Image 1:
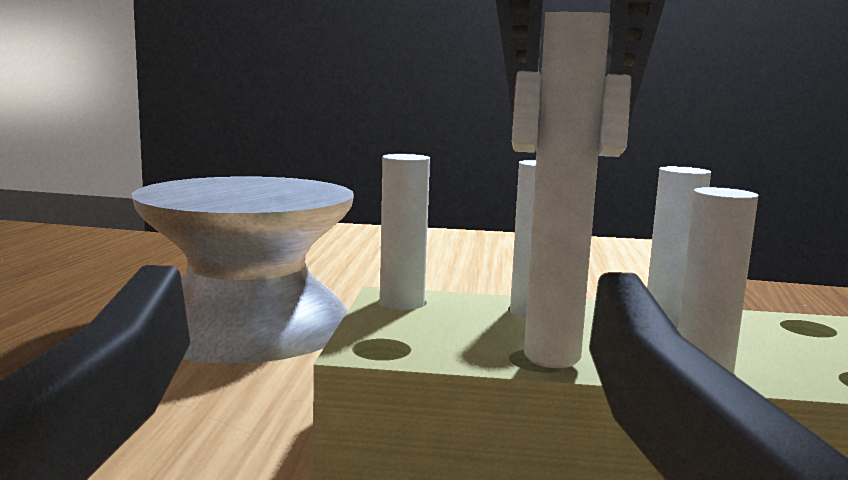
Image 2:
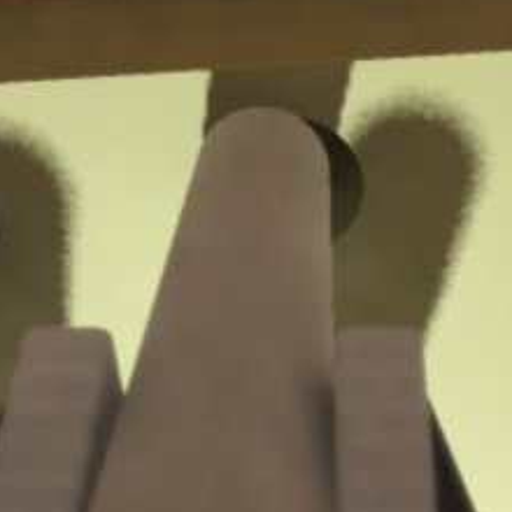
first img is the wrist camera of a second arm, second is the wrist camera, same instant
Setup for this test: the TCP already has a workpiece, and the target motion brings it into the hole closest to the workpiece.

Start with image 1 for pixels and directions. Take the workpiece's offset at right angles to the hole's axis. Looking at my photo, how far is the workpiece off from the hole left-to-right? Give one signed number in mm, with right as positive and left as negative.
+3 mm

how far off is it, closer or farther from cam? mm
closer, 3 mm

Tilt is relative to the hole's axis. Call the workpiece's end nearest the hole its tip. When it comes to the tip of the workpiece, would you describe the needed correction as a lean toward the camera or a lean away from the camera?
Toward

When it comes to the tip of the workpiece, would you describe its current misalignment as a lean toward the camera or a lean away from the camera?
Away
